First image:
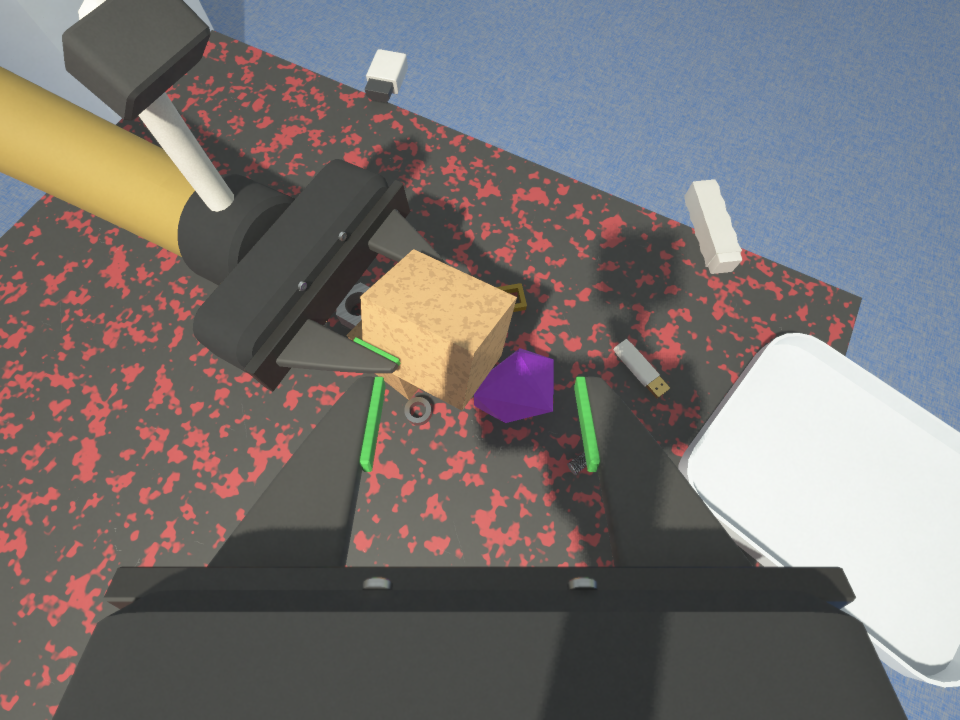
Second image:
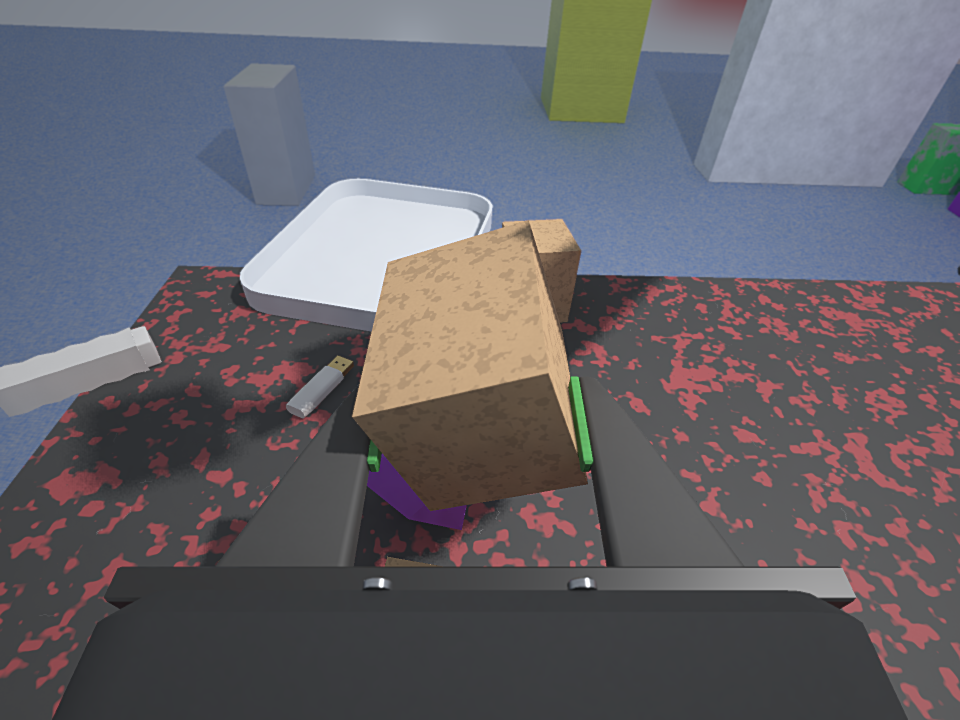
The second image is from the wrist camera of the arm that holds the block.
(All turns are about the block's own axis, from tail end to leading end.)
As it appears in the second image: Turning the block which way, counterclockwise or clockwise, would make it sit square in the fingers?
Clockwise
